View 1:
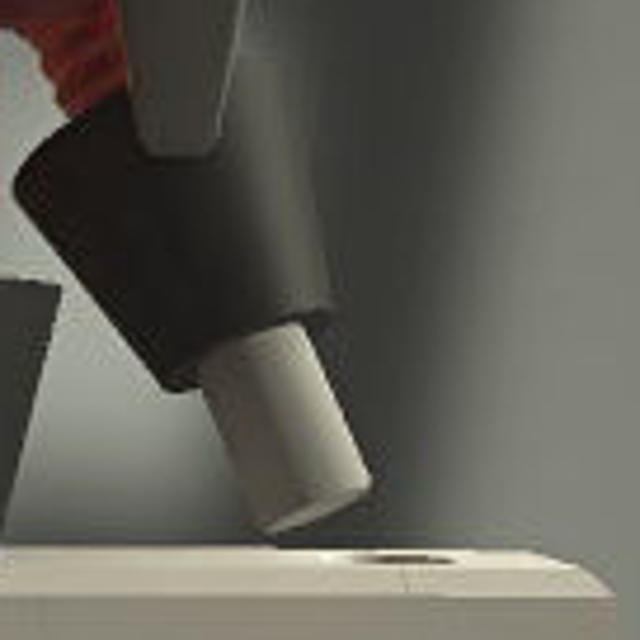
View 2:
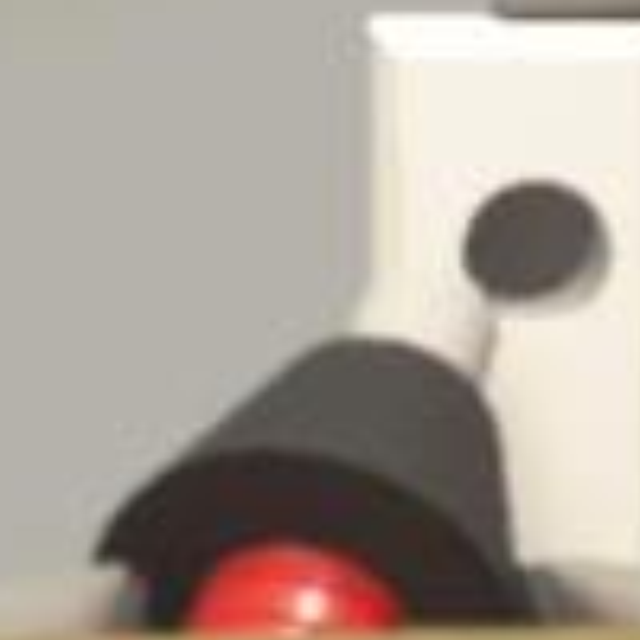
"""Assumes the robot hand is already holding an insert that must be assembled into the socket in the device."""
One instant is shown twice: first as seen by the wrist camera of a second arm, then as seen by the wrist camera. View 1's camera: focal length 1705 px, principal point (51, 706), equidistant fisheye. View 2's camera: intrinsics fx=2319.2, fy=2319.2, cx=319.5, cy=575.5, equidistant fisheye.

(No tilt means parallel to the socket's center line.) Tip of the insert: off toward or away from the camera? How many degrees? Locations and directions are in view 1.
Toward, 10°
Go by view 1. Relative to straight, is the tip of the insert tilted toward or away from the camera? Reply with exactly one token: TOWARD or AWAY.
TOWARD
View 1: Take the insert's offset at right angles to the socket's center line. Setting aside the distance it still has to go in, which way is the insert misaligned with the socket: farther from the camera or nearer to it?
Farther
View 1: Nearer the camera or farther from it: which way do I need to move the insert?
Nearer the camera.
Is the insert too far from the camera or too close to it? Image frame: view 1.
Too far from the camera, by 7.2 mm.
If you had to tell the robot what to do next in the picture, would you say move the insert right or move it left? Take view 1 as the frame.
I'd say move it right.
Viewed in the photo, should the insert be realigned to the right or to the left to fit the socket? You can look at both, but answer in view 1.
Right
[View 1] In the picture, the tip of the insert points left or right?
right
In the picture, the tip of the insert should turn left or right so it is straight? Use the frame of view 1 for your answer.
left
